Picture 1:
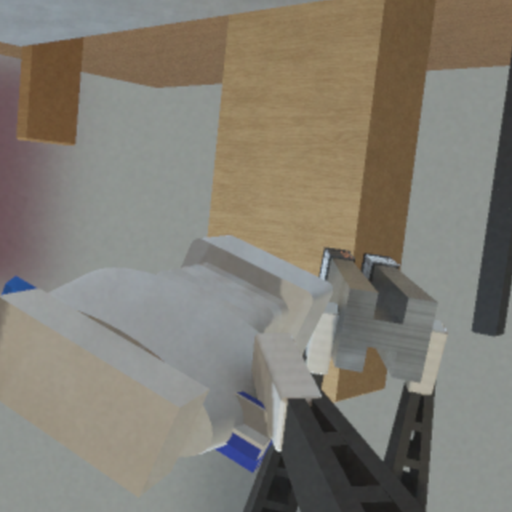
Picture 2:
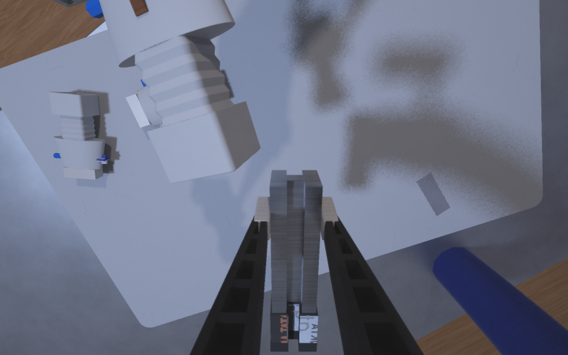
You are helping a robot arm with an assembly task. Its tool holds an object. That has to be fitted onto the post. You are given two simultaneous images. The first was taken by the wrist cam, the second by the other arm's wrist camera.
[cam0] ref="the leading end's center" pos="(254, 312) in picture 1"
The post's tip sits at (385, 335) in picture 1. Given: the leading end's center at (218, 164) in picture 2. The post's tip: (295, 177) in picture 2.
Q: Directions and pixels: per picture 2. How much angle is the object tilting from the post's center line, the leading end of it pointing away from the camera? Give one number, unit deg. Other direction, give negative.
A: -2
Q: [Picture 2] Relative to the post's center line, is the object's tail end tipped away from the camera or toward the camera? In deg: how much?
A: away, 2°
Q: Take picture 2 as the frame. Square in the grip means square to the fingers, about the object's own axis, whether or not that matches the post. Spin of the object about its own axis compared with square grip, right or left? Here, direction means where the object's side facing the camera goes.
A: left
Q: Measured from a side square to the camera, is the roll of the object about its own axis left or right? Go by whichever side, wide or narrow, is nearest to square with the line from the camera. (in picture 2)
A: left
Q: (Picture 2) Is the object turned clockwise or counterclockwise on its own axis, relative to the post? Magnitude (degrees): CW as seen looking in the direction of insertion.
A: clockwise, 15°
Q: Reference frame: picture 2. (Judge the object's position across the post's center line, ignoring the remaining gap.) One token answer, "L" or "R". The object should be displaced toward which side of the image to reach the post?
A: R
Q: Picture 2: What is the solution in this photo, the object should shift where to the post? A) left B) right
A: B
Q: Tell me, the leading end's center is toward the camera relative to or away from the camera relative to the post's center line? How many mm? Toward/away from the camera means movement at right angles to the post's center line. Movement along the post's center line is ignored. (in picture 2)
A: away, 5 mm
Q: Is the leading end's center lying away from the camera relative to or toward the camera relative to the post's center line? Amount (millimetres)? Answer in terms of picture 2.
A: away, 5 mm
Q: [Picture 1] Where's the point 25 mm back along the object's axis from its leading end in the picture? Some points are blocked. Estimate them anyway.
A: (221, 326)
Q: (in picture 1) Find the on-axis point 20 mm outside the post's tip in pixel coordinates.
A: (397, 355)
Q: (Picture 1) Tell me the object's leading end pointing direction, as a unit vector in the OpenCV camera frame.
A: [0.49, -0.08, 0.87]
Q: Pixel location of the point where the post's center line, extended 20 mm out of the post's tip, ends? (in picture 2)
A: (295, 131)
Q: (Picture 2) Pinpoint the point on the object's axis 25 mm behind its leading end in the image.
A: (196, 107)
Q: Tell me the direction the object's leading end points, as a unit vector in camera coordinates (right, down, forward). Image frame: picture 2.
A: [0.27, 0.91, 0.32]
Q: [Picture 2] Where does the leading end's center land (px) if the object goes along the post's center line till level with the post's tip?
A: (219, 176)
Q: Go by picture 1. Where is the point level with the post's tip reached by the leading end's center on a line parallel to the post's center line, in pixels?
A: (254, 308)
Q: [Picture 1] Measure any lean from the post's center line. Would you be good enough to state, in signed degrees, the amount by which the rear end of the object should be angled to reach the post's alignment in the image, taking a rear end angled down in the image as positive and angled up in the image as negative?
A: +3°
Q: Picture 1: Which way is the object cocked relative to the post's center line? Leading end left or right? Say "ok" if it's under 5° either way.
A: right
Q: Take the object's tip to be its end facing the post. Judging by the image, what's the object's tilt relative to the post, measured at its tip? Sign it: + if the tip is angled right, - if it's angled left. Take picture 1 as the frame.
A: 15°
